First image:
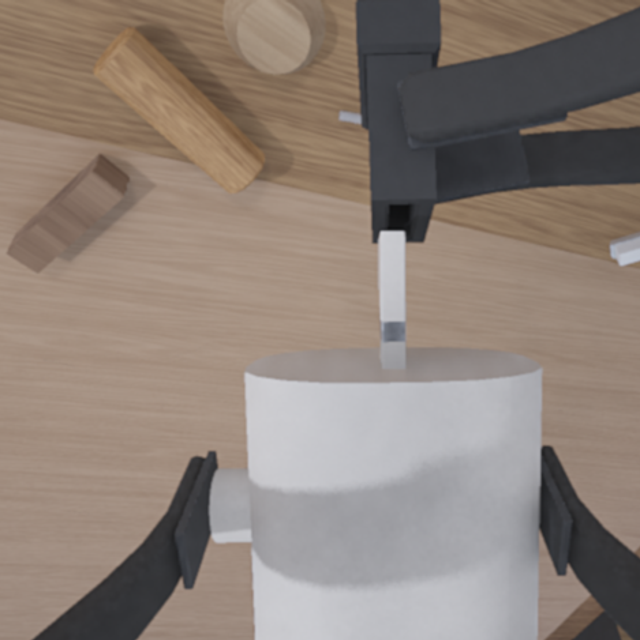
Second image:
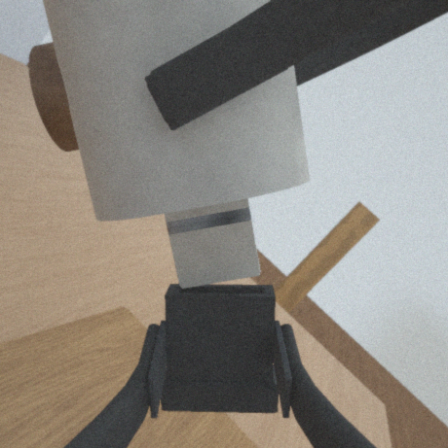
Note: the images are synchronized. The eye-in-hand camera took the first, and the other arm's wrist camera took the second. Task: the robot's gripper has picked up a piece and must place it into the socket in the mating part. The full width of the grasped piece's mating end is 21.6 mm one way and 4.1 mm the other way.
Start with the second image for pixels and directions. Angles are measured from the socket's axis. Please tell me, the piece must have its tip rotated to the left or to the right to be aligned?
To the left.
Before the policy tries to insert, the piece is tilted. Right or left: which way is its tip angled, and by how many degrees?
Right, 11 degrees
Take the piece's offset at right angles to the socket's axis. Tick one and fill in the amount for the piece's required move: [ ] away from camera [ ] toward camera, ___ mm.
Toward camera, 2 mm
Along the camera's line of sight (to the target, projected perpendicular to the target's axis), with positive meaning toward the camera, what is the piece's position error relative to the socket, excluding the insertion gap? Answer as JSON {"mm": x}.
{"mm": -2}
